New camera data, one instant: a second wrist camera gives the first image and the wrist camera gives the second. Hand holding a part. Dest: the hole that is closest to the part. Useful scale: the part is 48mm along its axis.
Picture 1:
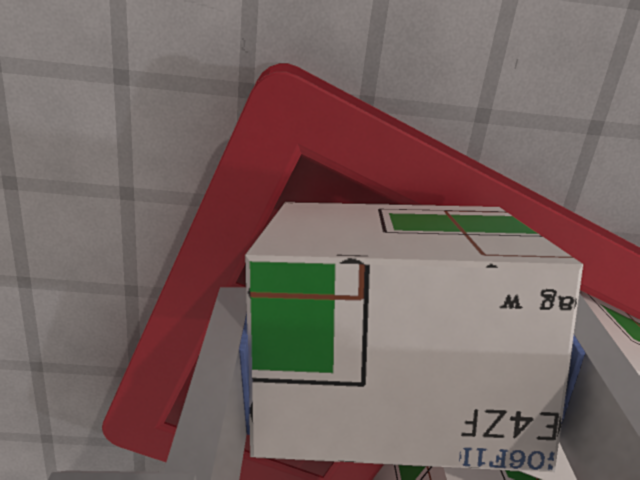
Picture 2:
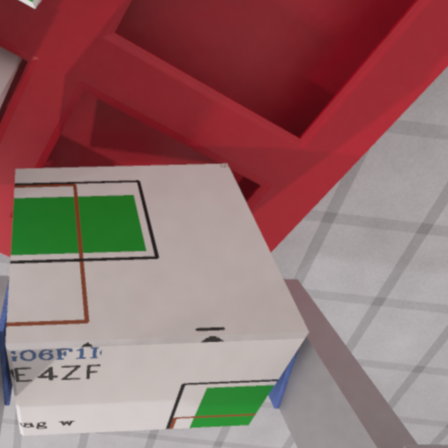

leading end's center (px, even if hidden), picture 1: (387, 275)
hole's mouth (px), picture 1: (361, 266)
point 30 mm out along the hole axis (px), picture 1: (375, 334)
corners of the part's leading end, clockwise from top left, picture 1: (288, 205), (494, 209), (482, 342), (289, 335)
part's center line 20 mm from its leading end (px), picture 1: (393, 304)
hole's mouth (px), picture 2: (136, 201)
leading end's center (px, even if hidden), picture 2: (116, 219)
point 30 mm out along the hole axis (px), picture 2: (146, 268)
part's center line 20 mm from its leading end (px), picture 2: (126, 278)
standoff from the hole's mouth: 7.6 mm
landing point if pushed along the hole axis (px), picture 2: (115, 204)
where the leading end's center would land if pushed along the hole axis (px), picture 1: (383, 261)
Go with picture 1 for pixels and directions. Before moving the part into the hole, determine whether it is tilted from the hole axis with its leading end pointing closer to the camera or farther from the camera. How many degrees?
12 degrees farther
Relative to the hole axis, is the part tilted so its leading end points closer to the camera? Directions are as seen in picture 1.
no
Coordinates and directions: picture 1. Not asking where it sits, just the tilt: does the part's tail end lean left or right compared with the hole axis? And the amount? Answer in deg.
2 degrees left
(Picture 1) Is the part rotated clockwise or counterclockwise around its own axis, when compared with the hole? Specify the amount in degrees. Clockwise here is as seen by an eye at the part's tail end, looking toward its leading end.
27 degrees counterclockwise
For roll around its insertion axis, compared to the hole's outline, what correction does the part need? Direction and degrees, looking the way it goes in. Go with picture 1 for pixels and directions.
Clockwise 27°
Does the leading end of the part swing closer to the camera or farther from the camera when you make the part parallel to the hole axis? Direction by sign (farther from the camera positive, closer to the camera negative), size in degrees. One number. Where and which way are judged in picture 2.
+12
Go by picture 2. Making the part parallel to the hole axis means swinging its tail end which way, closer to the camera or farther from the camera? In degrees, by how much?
12 degrees closer
